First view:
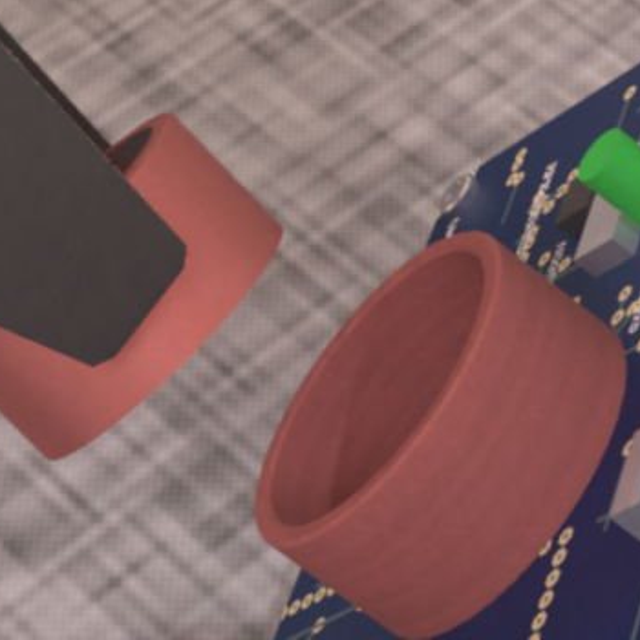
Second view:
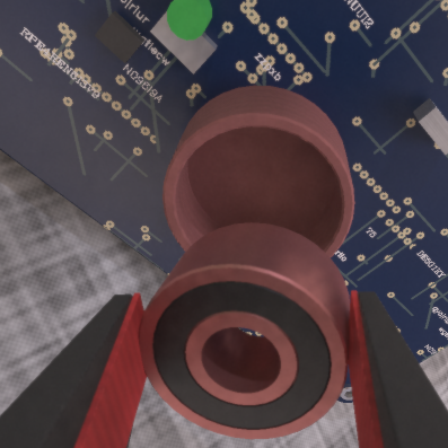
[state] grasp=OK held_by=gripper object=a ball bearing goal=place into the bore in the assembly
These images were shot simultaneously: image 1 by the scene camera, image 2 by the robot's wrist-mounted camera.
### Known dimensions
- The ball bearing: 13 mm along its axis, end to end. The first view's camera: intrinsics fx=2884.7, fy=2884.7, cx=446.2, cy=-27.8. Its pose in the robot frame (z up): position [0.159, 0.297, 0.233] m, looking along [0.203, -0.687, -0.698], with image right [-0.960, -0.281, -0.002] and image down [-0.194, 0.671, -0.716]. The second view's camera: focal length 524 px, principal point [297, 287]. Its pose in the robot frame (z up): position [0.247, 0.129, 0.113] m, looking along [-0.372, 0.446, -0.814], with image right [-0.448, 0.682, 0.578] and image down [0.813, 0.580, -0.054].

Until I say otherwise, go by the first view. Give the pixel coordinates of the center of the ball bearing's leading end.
[164, 340]
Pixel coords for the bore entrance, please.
[372, 383]
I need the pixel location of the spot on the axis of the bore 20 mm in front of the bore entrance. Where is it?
[187, 246]
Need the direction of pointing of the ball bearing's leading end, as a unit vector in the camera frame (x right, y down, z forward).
[0.68, 0.72, 0.15]
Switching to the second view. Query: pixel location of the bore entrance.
[259, 209]
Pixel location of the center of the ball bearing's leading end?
[259, 307]
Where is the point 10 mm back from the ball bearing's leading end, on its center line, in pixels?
[246, 346]
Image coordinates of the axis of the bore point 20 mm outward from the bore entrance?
[252, 281]
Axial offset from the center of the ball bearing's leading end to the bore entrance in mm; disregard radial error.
16.8 mm
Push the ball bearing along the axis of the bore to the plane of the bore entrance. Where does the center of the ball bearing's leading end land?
[263, 246]
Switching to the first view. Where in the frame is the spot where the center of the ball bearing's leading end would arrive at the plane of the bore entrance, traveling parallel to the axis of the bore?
[320, 454]
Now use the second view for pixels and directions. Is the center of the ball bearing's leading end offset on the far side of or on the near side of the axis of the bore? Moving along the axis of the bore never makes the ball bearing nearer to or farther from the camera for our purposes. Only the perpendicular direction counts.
far side
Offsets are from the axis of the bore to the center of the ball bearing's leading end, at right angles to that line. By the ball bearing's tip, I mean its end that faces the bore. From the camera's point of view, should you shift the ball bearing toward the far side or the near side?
The near side
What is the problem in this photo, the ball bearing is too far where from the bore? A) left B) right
B
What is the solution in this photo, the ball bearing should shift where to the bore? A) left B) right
A
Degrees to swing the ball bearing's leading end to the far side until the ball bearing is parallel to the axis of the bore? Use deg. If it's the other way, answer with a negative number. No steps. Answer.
-8
